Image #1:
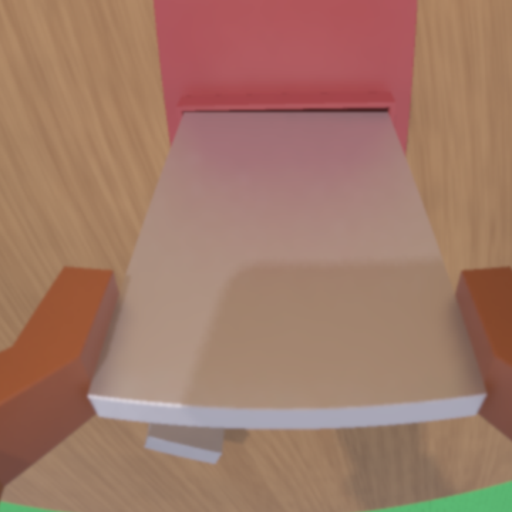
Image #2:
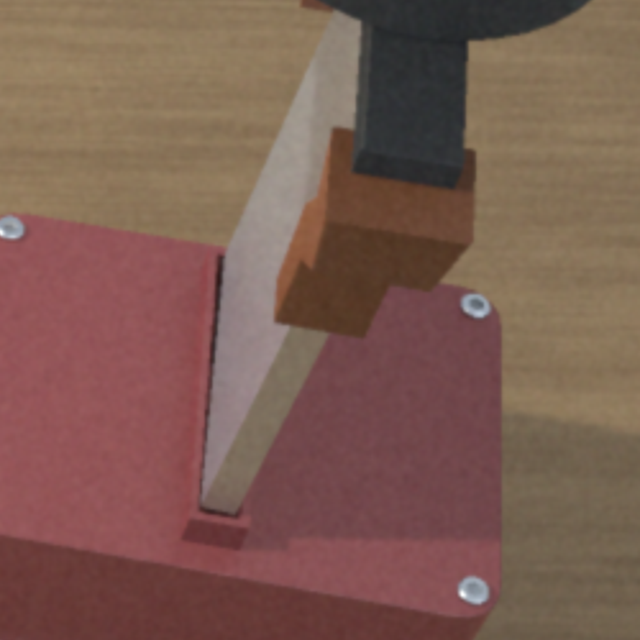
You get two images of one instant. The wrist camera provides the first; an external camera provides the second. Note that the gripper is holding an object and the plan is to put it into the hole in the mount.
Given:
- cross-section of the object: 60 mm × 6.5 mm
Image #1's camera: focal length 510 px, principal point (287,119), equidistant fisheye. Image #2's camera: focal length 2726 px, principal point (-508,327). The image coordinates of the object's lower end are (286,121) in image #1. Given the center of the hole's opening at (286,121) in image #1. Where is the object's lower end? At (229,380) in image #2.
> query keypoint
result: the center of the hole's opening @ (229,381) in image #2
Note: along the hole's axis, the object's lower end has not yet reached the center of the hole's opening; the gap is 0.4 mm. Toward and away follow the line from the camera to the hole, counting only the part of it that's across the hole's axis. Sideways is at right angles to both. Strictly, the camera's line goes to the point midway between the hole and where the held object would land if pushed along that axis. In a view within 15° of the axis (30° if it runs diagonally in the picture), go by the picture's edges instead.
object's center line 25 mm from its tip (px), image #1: (286,168)
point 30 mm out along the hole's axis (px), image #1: (286,174)
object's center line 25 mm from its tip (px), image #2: (265,305)
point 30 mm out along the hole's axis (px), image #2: (266,289)
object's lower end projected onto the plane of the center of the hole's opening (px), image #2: (229,381)
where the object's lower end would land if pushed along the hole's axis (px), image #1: (286,121)
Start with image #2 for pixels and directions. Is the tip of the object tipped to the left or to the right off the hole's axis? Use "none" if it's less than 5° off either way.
none
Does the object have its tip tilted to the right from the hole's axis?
no
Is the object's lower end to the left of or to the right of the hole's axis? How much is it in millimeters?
0.0 mm
